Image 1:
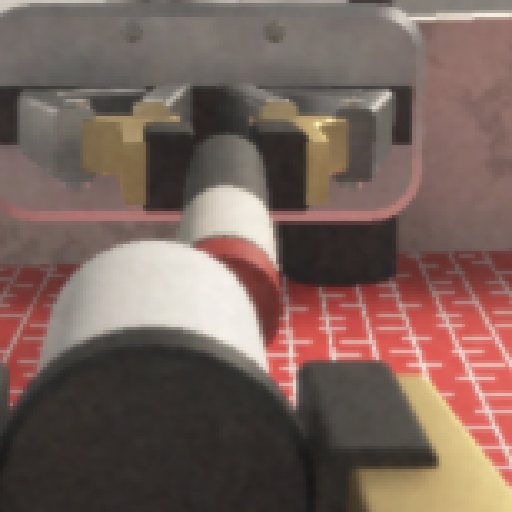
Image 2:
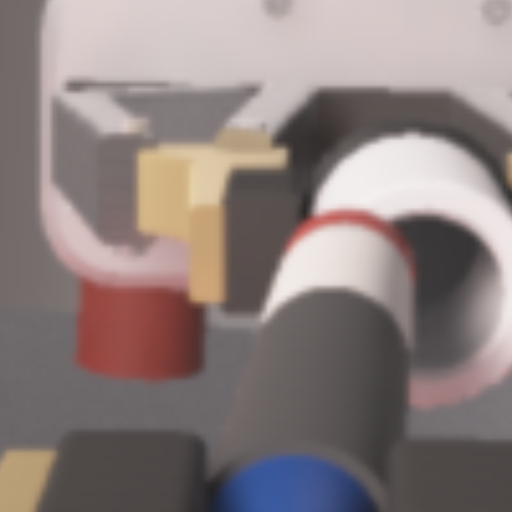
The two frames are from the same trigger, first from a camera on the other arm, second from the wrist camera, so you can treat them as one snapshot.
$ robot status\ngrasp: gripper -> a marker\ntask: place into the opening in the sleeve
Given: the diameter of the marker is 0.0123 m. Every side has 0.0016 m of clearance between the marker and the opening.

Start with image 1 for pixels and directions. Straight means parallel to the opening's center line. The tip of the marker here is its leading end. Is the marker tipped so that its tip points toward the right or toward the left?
Its tip points toward the left.
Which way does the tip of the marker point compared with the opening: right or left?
Left
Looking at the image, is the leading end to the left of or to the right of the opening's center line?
right
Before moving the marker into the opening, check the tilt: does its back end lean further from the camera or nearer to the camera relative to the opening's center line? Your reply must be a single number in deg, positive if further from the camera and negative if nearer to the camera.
0
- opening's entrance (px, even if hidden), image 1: (152,342)
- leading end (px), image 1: (224,313)
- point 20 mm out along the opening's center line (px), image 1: (152,292)
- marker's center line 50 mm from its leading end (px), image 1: (225,216)
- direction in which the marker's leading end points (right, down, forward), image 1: [-0.05, 0.22, -0.97]
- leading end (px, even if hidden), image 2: (349,269)
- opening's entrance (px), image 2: (426,295)
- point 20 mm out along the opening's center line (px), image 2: (437,339)
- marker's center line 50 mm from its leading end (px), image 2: (324,394)
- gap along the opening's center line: 1.7 mm
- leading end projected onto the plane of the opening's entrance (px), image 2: (349,266)
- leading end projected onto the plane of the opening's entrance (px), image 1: (225,318)
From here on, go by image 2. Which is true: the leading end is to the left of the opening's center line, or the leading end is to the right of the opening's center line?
left
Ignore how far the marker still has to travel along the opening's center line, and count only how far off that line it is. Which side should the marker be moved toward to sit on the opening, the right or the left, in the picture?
right
